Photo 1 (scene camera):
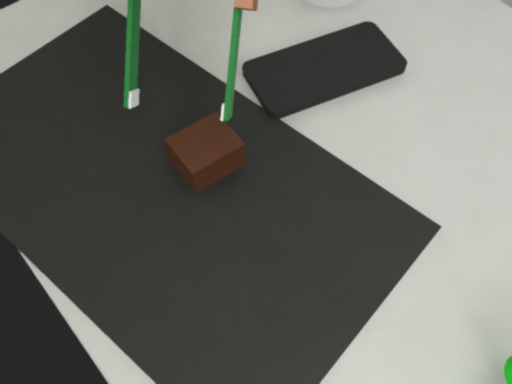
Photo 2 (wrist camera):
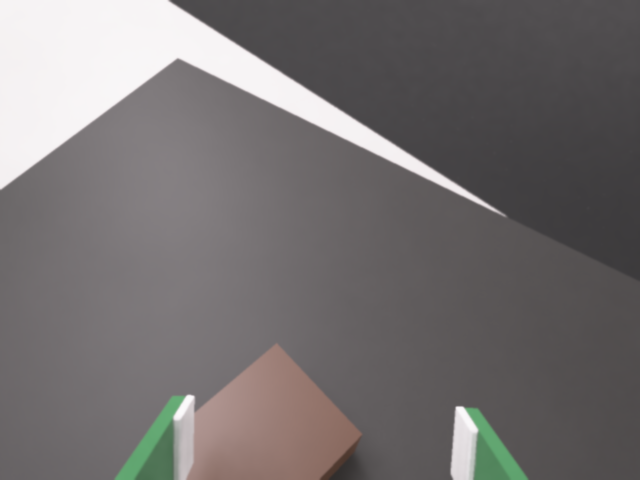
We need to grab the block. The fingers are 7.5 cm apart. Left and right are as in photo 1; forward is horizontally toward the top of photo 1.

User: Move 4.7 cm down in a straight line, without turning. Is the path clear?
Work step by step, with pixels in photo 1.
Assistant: Path of the gripper's tip: (178, 112) to (184, 146)
Height above the table: 6.0 cm to 1.4 cm
After 2.5 cm, a finger hits the block at (226, 134).
Answer: No.
